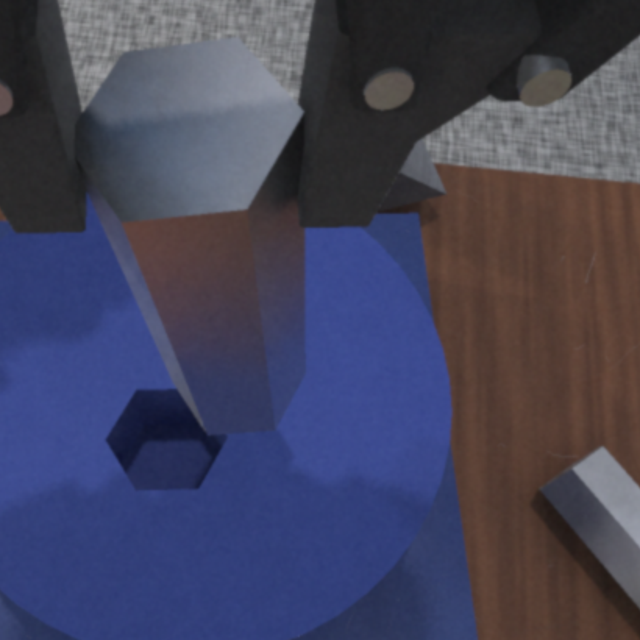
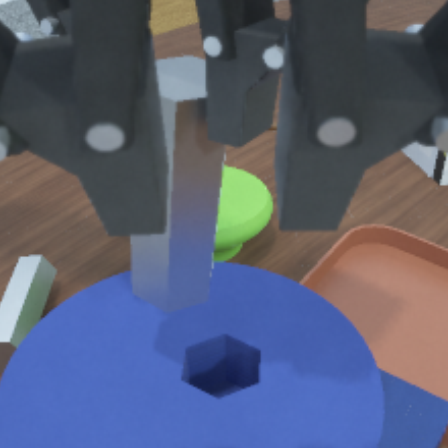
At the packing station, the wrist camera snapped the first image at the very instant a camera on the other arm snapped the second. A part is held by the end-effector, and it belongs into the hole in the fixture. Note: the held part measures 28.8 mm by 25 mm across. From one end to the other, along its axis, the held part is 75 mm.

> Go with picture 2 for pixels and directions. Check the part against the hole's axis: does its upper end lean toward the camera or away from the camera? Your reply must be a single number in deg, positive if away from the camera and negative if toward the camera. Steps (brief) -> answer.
If it were straight, the part would be seen about 51° from end-on
It's seen about 46° from end-on
Its upper end leans 51 - 46 = 5° toward the camera, so its lower end points away from the camera
=> -5
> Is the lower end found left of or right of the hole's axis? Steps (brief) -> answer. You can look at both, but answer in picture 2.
Lower end at (172, 281), hole at (221, 364)
Gap along the axis ≈ 32.6 mm
Pushed straight in, it lands at (180, 349)
Its miss has a component of 40.3 px left
Scale that way ≈ 2.73 px/mm
Offset = 40.3 / 2.73 = 14.8 mm
=> left
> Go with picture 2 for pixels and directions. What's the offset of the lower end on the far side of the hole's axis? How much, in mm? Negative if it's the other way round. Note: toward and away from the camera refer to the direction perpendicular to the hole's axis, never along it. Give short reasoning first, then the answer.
Picture 2: lower end at (172, 281), hole at (221, 364)
Picture 1: lower end at (239, 378), hole at (166, 438)
Let g be the gap along the axis, d the offset away from picture 2's camera, and s the offset to the right in picture 2
s ≈ -14.7 mm
In picture 2 it looks 28.3 mm out along the axis: 0.67 g + 0.74 d + 0.04 s = 28.3
In picture 1 it looks 10.4 mm out along the axis: 0.33 g - 0.81 d - 0.49 s = 10.4
Solving: g = 32.7 mm, d = 9.4 mm
=> 9.4
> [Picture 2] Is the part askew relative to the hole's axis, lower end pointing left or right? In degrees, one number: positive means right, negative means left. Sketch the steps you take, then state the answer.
Lower end at (172, 281)
50 mm back along its center line: (179, 155)
If it were straight, that would be at (159, 148)
The difference has a component of 19.3 px right
At about 3.6 px/mm, that's 19.3 / 3.6 = 5.4 mm
Its upper end leans asin(5.4 / 50) = 6° that way, so its lower end points left
=> -6
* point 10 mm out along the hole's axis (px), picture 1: (164, 424)
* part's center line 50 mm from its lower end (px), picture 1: (208, 246)
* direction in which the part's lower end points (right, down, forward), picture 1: [0.13, 0.30, 0.95]
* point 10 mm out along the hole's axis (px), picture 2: (220, 345)
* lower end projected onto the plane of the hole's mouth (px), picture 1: (233, 429)
